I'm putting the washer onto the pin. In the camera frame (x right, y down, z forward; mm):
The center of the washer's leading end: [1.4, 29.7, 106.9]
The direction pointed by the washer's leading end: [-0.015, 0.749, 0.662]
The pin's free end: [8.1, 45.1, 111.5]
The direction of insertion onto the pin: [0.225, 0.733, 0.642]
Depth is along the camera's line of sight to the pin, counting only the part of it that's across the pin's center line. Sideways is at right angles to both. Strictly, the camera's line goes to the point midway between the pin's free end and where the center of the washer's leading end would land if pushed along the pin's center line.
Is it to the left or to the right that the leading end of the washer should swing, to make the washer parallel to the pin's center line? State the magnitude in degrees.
right, 13°
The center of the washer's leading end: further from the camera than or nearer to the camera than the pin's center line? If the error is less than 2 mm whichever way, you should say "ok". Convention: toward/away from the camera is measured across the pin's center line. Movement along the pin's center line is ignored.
further
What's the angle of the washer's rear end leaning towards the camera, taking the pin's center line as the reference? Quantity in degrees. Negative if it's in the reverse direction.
4
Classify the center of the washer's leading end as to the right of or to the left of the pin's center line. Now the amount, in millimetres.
left, 1.1 mm
